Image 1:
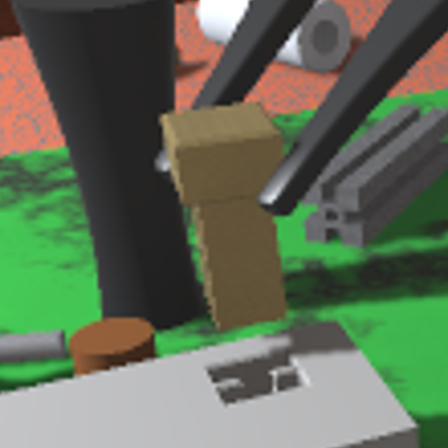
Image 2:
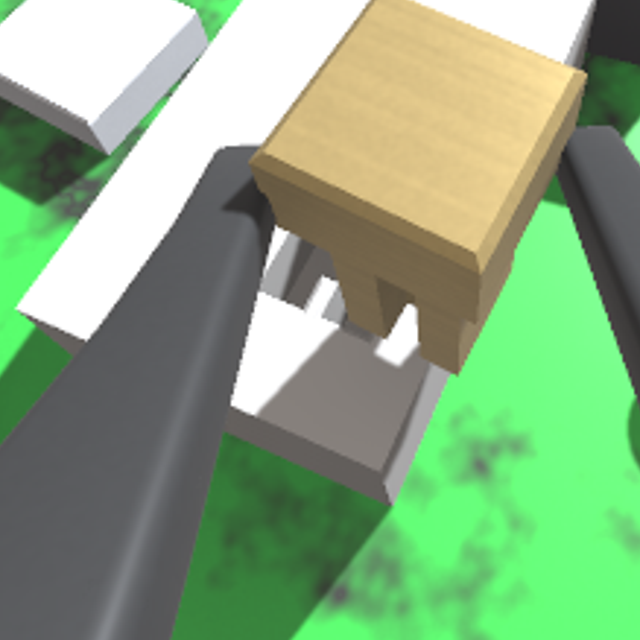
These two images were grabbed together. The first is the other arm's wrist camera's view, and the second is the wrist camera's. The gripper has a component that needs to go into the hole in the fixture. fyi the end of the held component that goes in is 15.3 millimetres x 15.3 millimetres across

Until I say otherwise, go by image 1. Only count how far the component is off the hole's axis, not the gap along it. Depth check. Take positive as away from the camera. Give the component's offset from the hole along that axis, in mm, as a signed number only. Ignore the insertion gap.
+15.8

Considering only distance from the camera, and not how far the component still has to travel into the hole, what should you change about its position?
Move it closer to the camera

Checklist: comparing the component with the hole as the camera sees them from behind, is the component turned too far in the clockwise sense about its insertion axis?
Yes

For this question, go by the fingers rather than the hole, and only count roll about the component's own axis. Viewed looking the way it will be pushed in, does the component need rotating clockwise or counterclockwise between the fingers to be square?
counterclockwise

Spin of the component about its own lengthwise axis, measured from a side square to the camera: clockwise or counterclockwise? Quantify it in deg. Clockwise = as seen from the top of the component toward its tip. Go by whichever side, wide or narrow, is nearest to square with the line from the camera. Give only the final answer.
Counterclockwise, 6.6°
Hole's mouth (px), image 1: x=257, y=374
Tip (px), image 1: x=247, y=310
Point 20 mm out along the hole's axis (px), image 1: x=245, y=292
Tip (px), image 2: x=432, y=295
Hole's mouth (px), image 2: x=340, y=256
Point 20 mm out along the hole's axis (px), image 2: x=323, y=192
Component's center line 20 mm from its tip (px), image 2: x=430, y=230
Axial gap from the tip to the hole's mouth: 8.0 mm
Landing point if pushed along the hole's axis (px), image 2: x=433, y=316
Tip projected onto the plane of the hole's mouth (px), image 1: x=252, y=341
